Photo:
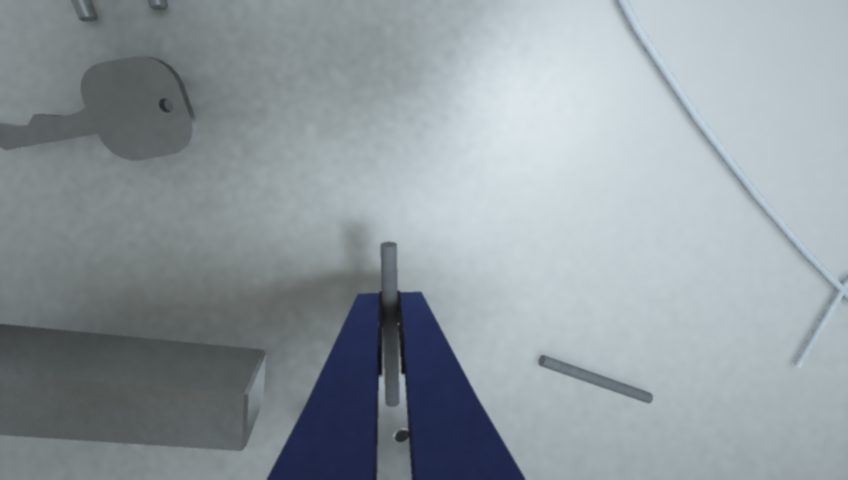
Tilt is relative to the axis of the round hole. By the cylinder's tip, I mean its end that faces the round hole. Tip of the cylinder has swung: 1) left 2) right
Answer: 1
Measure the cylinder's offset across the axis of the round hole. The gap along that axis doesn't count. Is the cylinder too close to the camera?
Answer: No.
